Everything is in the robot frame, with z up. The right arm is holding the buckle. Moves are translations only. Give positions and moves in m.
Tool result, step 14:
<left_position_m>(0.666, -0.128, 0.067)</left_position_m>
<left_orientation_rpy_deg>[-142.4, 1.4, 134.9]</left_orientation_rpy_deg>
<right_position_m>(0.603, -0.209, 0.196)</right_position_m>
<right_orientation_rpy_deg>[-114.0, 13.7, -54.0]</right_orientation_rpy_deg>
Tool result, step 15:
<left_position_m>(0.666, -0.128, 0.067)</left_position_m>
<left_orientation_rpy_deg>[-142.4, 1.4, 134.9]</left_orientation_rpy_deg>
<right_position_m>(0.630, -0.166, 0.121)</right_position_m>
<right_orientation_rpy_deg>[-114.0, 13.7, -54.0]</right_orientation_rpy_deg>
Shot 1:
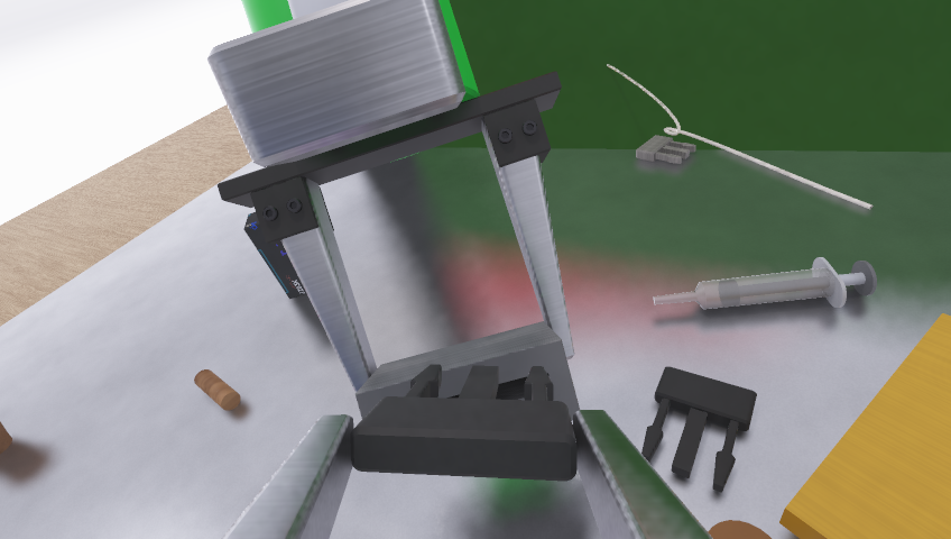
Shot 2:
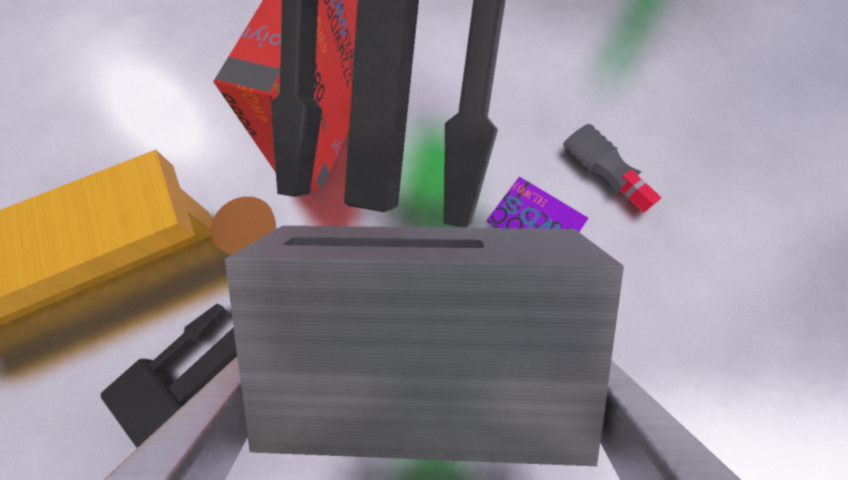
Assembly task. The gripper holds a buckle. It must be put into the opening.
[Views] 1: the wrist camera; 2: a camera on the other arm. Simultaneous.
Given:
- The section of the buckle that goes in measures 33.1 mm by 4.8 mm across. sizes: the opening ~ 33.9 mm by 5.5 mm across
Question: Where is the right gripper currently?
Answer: (0.630, -0.166, 0.121)
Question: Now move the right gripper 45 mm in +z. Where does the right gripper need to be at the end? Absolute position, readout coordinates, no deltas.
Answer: (0.630, -0.166, 0.166)
